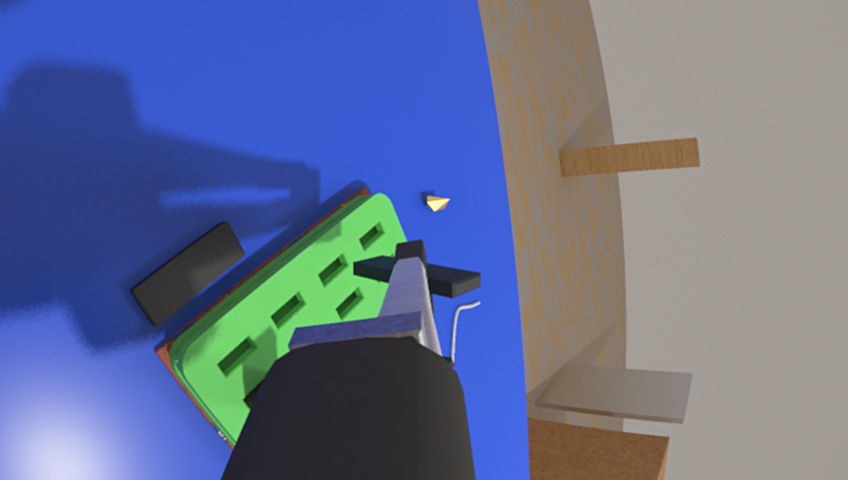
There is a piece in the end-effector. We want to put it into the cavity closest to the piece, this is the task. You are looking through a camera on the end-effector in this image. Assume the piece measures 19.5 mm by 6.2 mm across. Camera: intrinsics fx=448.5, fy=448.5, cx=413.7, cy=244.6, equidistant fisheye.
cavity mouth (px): (334, 269)
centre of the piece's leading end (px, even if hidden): (366, 264)
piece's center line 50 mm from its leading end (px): (453, 282)
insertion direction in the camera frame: [-0.79, 0.02, 0.62]
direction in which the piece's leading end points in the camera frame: [-0.76, -0.12, 0.64]
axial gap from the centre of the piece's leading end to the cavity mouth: 30.0 mm
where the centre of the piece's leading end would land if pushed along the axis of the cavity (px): (325, 263)
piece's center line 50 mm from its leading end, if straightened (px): (456, 265)
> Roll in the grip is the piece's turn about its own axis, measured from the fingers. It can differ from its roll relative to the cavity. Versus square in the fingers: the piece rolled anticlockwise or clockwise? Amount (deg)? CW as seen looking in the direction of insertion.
clockwise, 14°
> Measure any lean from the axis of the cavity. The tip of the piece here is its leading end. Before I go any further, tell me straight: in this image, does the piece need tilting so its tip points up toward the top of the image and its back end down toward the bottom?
No
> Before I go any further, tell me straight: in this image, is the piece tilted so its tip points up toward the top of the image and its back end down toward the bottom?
Yes
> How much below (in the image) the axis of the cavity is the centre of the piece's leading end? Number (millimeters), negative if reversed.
-2.9
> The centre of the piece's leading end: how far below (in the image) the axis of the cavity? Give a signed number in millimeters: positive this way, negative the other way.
-2.9
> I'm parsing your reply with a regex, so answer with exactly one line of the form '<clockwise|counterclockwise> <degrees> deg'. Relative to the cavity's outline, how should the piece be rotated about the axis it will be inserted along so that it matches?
counterclockwise 23 deg
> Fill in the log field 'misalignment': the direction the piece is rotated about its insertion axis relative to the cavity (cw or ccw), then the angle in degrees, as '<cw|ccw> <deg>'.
cw 23
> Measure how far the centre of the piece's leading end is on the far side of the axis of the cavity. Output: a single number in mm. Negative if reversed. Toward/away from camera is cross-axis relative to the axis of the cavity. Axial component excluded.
-6.0
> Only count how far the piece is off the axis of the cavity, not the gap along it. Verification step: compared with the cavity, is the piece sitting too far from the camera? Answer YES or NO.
NO
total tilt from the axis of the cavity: 8°
